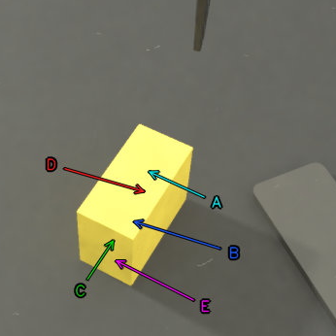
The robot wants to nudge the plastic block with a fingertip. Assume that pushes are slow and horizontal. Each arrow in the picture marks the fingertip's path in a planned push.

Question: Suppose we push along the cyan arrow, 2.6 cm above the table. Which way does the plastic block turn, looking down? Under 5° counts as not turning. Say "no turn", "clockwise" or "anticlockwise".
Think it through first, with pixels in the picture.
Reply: The push goes from (204, 197) to (149, 172).
In the picture, it goes mostly left.
The center of mass is at (135, 204). Projected to the push's height, it's at (135, 210).
The push's line passes above the center of mass.
Pushing left, above the center of mass, turns it counterclockwise.
Answer: anticlockwise
